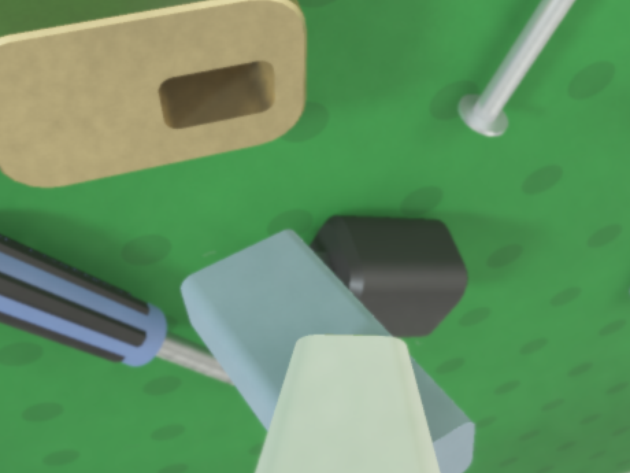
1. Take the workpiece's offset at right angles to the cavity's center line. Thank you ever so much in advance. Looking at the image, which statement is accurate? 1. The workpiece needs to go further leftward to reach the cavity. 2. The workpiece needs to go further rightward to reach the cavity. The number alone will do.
2

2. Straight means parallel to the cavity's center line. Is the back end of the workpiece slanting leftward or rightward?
It slants rightward.

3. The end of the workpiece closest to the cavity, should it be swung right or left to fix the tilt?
It should be swung right.

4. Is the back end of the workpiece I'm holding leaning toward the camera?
Yes.

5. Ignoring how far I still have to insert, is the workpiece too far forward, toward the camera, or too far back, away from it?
It's too far forward.

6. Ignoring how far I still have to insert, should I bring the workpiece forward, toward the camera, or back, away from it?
I should bring it back.
